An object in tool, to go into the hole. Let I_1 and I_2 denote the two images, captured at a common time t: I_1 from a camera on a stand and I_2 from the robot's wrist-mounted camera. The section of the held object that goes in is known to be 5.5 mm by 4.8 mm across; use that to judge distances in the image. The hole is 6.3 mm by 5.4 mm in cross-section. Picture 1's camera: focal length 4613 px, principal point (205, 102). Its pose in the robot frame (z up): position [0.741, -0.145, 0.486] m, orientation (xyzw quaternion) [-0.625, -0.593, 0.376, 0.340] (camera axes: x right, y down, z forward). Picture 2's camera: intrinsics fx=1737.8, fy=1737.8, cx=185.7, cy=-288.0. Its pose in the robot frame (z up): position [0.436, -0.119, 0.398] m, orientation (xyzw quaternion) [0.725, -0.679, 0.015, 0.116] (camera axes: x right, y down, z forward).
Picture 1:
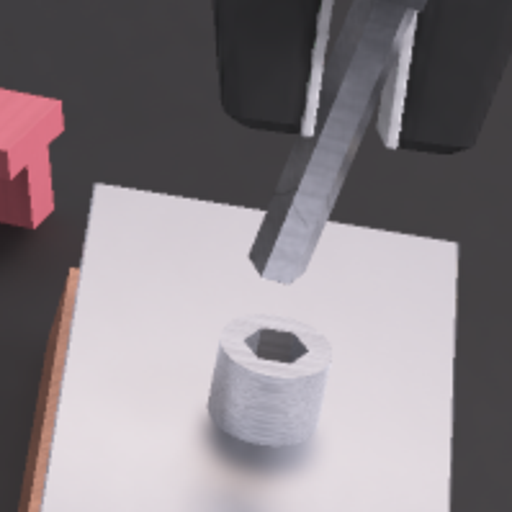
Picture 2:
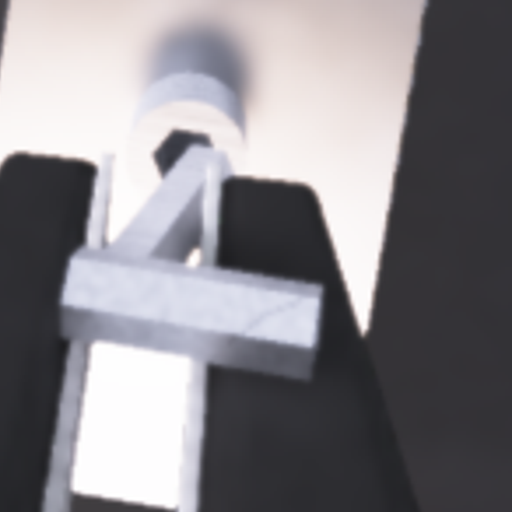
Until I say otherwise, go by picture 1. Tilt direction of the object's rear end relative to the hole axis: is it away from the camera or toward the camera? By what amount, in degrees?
Toward, 8 degrees

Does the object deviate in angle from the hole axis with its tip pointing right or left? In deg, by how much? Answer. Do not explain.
Left, 9 degrees

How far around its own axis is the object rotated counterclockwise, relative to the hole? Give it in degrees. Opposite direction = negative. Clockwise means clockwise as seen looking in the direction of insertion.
3

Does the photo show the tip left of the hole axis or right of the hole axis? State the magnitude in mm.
Left, 1.4 mm

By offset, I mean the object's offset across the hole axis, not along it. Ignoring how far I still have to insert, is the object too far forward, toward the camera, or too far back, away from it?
It's too far forward.
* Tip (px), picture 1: (275, 266)
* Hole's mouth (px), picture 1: (276, 345)
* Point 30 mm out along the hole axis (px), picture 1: (329, 68)
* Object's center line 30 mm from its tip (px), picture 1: (378, 20)
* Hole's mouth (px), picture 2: (186, 160)
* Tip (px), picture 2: (206, 176)
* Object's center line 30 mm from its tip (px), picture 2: (133, 275)
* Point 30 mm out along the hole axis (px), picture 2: (169, 320)
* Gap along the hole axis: 10.3 mm
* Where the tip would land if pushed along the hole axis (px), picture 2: (209, 131)
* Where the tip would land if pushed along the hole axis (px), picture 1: (257, 359)

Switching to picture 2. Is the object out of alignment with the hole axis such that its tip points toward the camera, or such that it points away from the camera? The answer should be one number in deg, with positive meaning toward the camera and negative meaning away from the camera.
-9

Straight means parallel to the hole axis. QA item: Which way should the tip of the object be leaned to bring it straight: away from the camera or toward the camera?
The tip should be leaned 9° toward the camera.
